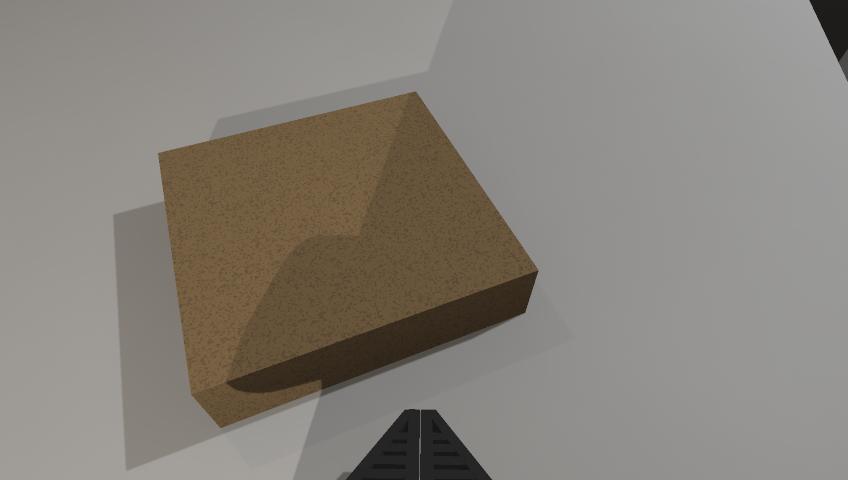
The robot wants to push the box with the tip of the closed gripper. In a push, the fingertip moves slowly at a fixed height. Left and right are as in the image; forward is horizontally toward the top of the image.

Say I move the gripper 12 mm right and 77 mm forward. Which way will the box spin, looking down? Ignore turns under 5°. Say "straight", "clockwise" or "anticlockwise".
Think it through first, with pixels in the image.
The push goes from (420, 424) to (451, 227).
In the image, it goes mostly up.
The center of mass is at (335, 230). Projected to the push's height, it's at (333, 220).
The push's line passes right of the center of mass.
Pushing up, right of the center of mass, turns it counterclockwise.
Answer: anticlockwise
